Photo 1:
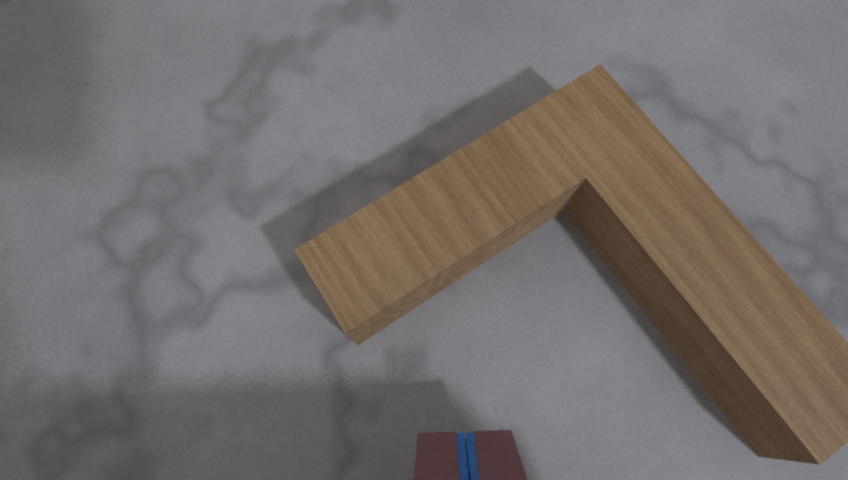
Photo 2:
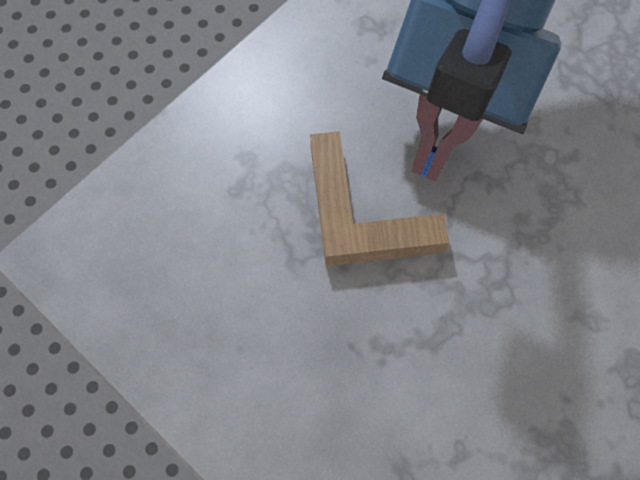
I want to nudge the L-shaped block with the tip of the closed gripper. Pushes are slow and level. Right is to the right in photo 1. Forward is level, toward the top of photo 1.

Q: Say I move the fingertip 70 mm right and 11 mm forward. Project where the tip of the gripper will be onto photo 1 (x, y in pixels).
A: [830, 400]

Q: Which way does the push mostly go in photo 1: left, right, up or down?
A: right

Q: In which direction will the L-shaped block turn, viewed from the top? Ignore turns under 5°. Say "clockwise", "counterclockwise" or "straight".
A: counterclockwise
